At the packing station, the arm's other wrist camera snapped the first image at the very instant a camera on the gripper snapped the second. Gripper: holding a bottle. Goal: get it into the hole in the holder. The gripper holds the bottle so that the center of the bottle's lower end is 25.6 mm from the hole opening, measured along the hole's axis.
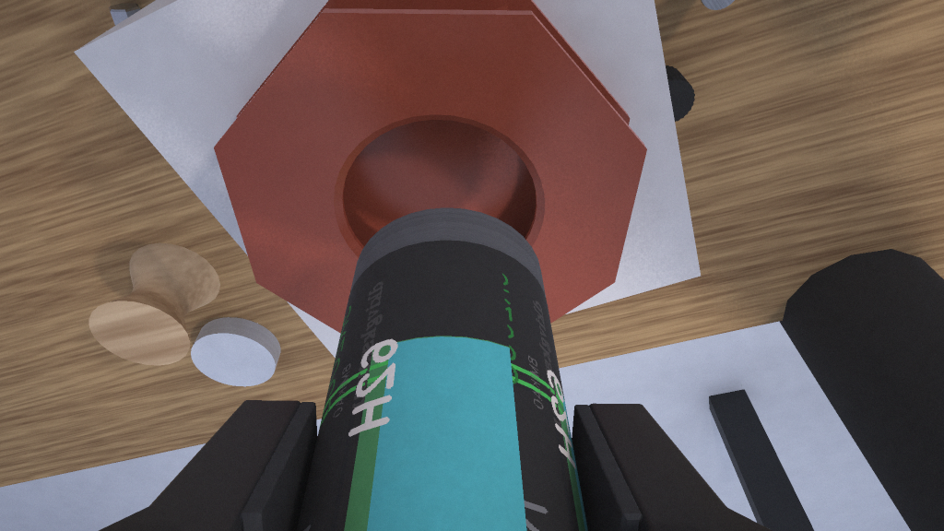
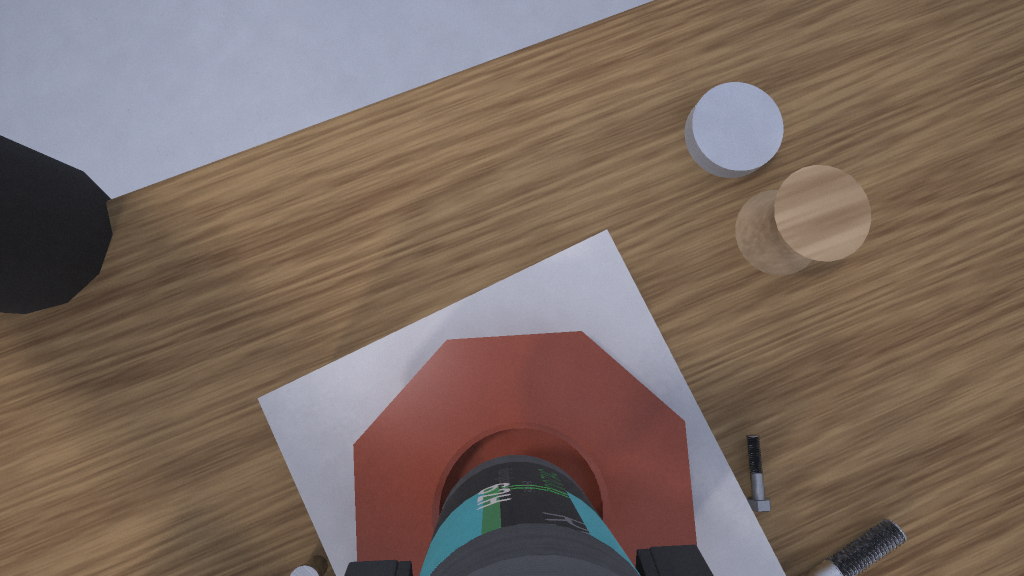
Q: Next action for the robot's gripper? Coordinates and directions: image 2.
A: It's lined up and straight, so slide it straight in.

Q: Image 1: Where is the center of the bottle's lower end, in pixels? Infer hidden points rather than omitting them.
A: (448, 279)

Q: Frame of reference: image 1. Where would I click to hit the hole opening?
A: (440, 213)

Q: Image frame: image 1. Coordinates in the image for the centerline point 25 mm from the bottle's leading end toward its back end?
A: (447, 362)

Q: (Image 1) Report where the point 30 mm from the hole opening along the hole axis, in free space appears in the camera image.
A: (436, 288)

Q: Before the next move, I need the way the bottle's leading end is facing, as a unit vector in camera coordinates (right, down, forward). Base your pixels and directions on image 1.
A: [-0.02, -0.64, 0.77]

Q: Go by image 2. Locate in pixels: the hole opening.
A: (521, 513)

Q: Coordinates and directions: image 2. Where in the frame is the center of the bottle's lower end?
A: (516, 534)

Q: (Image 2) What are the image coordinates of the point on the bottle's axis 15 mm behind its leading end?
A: (518, 552)

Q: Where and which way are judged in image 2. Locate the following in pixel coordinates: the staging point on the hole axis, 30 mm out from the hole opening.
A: (527, 542)

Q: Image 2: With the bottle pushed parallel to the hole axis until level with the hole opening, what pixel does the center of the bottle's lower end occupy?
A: (512, 510)

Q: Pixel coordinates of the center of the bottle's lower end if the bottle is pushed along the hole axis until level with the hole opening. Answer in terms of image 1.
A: (450, 216)
